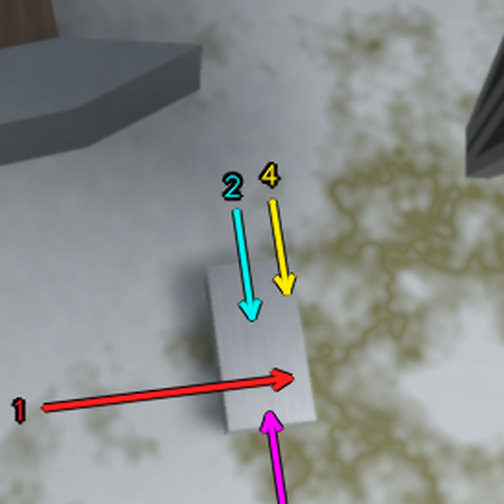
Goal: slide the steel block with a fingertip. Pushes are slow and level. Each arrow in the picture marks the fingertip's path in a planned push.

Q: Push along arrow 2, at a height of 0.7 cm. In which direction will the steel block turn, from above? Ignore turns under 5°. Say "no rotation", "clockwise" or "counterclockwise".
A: no rotation
